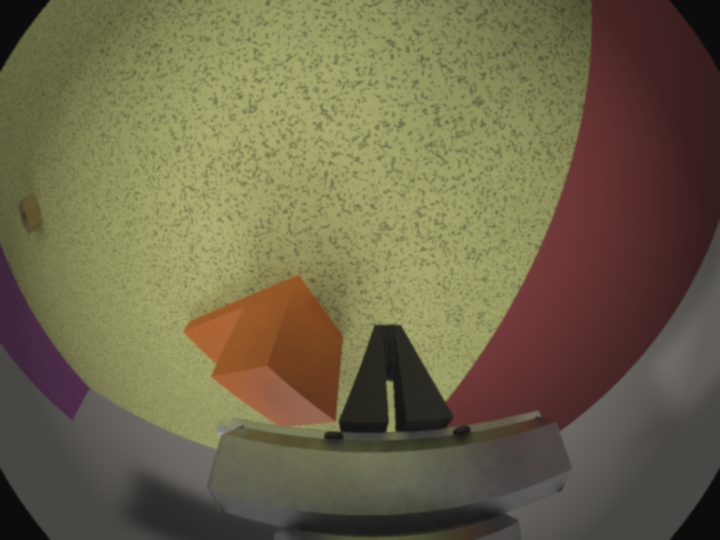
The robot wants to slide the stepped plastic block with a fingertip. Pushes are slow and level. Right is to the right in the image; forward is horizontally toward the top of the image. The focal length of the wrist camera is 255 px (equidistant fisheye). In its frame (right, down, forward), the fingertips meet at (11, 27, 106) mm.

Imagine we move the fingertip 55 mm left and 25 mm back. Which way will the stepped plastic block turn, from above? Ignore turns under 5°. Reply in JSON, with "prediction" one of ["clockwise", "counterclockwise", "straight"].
{"prediction": "counterclockwise"}

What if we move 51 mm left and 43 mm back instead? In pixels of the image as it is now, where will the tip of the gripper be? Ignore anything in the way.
(289, 381)
